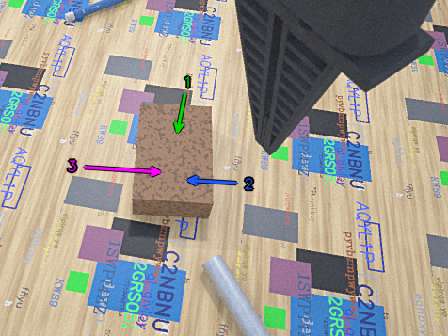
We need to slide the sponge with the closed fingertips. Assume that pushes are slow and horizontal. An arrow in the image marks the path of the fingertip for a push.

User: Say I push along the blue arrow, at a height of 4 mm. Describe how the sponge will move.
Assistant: It slides, and turns clockwise by about 15° (seen from above).
